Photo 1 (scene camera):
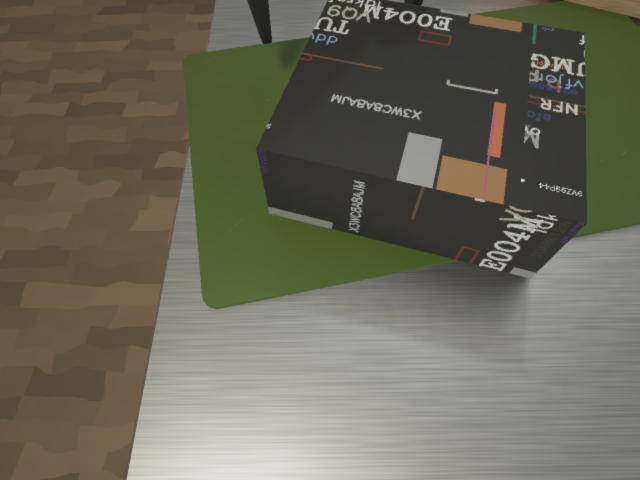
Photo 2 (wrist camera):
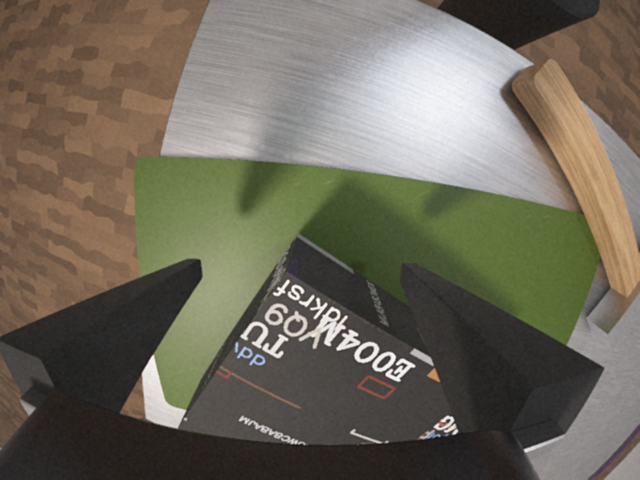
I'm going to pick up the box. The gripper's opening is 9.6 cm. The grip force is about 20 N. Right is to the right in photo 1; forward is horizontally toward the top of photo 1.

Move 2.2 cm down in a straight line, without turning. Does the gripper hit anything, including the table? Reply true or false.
false
